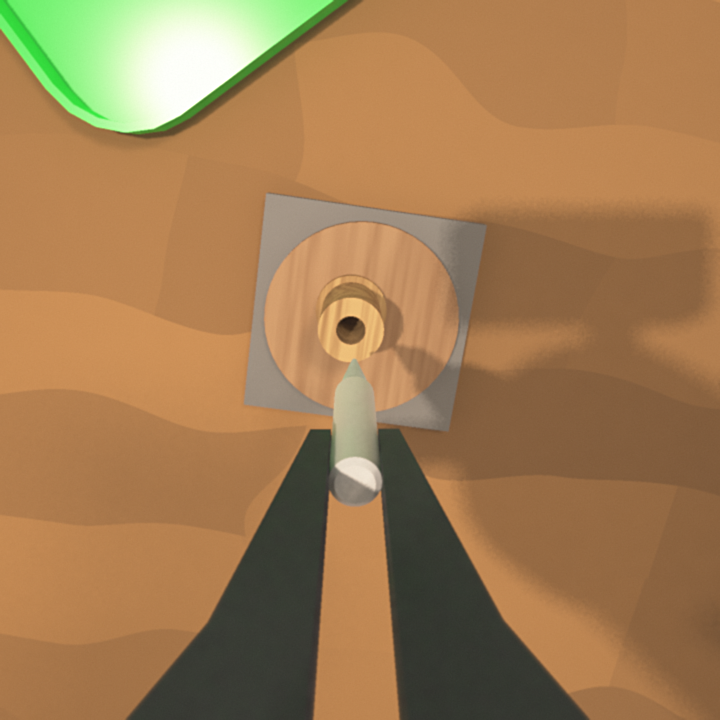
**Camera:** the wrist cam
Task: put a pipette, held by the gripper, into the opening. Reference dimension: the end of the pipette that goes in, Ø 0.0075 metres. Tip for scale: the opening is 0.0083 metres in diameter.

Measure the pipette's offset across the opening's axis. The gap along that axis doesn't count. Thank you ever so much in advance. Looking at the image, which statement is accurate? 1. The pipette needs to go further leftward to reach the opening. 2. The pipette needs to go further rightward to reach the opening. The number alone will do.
1

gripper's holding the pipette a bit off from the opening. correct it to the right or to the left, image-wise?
to the left

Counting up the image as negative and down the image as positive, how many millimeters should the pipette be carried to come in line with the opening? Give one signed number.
-3.5 mm

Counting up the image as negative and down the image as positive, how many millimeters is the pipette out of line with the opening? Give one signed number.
+3.5 mm

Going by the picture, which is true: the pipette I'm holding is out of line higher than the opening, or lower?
lower
